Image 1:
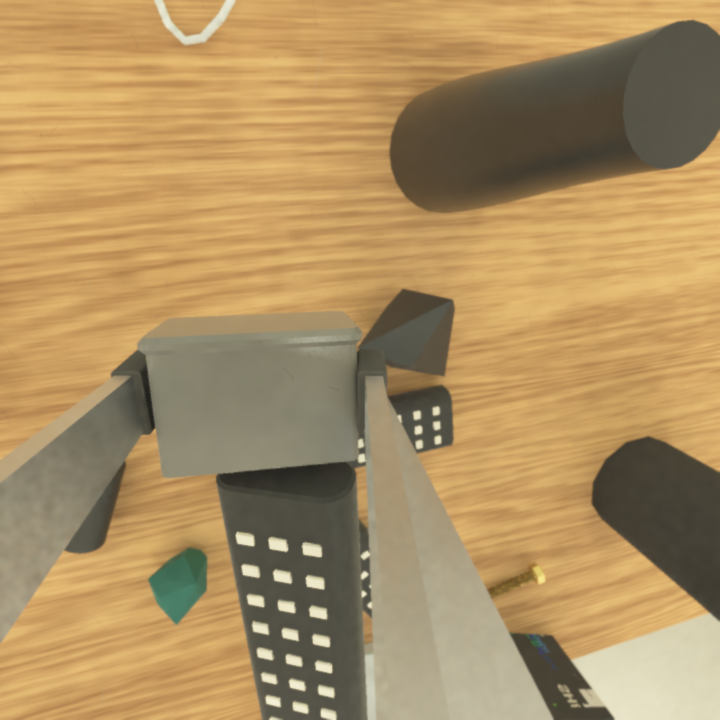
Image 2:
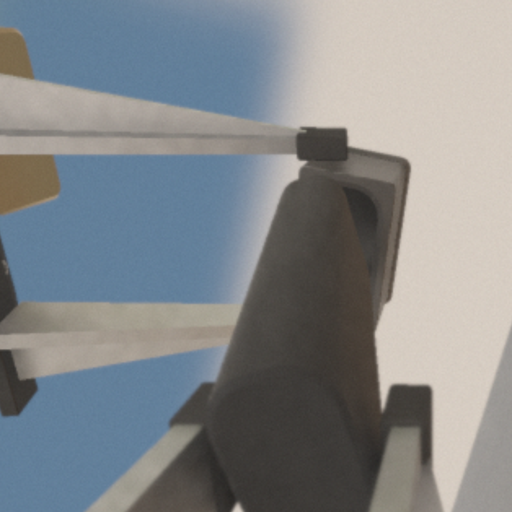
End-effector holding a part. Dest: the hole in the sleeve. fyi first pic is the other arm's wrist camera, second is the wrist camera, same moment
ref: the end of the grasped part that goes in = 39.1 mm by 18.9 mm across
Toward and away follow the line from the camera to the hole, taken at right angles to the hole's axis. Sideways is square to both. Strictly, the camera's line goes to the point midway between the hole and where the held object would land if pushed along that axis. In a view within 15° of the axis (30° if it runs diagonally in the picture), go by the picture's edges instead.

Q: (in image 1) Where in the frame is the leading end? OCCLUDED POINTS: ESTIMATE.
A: (285, 471)
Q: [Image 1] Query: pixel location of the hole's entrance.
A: (265, 446)
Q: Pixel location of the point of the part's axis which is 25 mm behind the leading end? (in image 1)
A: (293, 540)
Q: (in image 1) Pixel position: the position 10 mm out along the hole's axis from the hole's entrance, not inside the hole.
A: (267, 478)
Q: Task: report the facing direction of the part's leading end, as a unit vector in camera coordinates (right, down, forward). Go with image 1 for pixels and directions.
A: [-0.03, -0.92, -0.40]
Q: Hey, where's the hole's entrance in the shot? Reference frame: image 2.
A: (339, 254)
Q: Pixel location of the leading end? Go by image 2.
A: (326, 242)
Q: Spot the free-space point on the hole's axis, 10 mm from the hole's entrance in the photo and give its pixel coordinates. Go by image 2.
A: (333, 264)
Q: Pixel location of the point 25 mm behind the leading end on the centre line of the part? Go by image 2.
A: (324, 266)
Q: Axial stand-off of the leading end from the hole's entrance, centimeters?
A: 0.68 cm
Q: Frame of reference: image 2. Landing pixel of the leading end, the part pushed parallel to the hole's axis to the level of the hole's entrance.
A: (330, 236)
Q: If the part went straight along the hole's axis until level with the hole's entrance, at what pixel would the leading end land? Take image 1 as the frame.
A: (284, 449)
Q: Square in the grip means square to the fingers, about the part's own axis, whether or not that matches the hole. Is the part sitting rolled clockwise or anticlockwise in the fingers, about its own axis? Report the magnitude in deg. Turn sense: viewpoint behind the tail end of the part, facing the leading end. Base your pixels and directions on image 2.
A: 13° anticlockwise
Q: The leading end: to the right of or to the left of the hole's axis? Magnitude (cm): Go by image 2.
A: 0.50 cm left
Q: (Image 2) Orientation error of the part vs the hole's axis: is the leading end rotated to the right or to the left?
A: Left
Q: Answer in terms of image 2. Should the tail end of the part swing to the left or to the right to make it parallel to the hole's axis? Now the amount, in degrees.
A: 7° left
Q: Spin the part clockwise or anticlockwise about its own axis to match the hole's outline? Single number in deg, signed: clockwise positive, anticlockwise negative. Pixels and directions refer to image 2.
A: +23
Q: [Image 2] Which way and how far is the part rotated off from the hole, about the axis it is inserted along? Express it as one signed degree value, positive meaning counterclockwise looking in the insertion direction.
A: +23°
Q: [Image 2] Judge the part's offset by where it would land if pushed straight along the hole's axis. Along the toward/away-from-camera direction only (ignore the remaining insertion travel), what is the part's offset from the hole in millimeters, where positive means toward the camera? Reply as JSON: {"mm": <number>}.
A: {"mm": 3.5}
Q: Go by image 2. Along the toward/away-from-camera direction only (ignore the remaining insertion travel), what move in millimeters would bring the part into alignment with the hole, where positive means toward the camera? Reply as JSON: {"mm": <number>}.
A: {"mm": -3.5}
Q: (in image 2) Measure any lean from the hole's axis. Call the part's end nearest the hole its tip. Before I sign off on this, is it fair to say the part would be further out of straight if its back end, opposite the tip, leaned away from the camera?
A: No
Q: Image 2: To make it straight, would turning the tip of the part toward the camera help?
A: Yes
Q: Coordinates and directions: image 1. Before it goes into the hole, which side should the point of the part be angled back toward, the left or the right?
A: It should be angled back toward the right.
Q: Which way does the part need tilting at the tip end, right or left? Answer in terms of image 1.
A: Right
